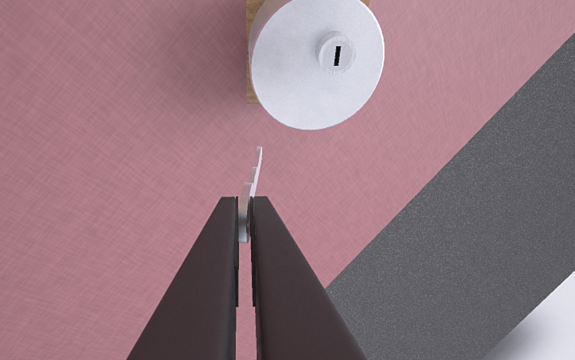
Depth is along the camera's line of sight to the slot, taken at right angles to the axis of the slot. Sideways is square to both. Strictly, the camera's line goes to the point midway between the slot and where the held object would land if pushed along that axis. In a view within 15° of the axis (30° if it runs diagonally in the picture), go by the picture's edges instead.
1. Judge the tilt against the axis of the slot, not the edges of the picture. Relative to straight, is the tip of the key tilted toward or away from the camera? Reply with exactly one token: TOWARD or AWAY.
TOWARD
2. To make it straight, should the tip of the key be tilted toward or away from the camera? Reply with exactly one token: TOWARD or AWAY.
AWAY
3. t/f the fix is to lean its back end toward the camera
true
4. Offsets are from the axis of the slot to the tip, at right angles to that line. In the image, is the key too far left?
Yes
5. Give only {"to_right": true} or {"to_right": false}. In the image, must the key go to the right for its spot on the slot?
{"to_right": true}
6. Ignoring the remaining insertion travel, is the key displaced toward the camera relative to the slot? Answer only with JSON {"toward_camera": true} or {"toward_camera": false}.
{"toward_camera": false}
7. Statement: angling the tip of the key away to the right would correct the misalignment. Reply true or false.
false
